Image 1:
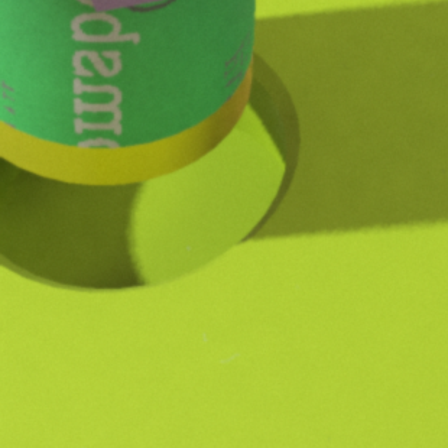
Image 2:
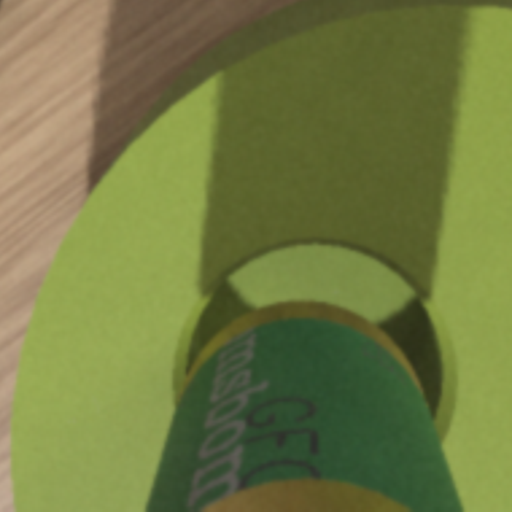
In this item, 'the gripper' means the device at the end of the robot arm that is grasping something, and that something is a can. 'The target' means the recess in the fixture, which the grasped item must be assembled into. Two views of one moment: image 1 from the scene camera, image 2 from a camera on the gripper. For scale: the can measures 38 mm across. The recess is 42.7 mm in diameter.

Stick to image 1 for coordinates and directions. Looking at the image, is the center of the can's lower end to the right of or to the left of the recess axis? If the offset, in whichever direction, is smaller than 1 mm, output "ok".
ok

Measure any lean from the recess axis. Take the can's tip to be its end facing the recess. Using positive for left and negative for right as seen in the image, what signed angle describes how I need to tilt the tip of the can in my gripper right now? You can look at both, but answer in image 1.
-9°

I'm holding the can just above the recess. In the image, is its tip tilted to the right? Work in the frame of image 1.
No
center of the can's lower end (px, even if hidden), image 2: (301, 430)
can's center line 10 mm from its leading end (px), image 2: (302, 468)
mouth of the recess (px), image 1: (123, 149)
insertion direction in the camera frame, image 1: [-0.02, 0.60, 0.80]
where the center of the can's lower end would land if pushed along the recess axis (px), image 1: (117, 137)

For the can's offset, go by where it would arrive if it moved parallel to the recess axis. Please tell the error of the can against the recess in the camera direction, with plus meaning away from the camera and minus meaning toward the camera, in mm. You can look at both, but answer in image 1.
+2.4 mm

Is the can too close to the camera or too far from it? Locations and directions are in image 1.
Too far
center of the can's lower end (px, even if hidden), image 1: (103, 82)
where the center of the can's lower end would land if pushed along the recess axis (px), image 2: (300, 383)
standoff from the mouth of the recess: 11.4 mm
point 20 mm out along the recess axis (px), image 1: (98, 51)
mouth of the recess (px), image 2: (315, 380)
